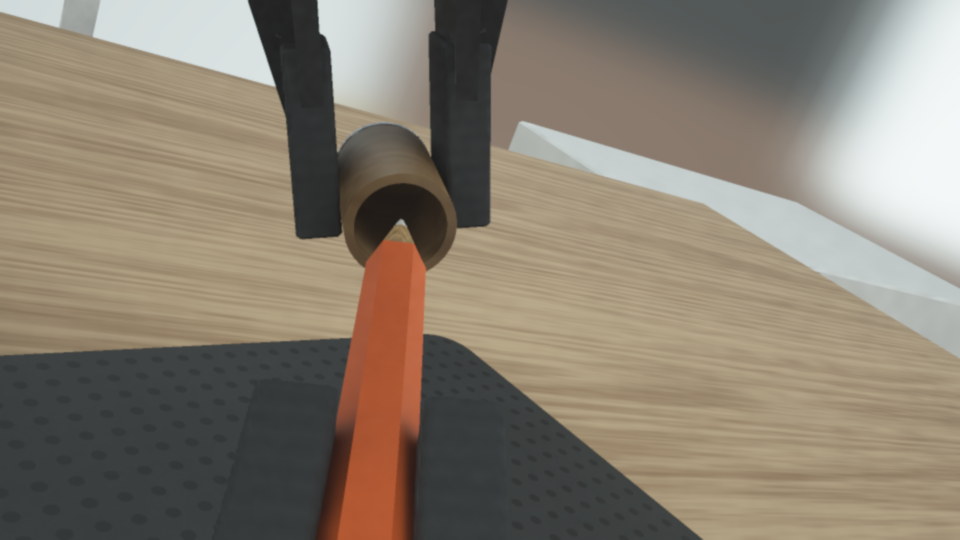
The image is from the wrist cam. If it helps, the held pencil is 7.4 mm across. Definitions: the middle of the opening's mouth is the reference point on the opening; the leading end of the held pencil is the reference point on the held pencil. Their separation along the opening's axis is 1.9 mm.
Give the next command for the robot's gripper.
Tilt the held pencil's back end 9° to the right and 2° further from the camera, pivoting on its leading end. Then slide it straight in.
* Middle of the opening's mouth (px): [401, 227]
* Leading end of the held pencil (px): [401, 222]
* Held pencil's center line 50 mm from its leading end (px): [375, 446]
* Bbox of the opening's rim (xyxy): [353, 183, 447, 269]
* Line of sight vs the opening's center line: 24°
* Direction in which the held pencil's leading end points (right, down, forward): [-0.04, -0.44, 0.90]
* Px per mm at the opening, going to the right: 7.1
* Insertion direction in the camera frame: [-0.20, -0.43, 0.88]
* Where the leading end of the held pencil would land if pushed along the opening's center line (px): [399, 216]
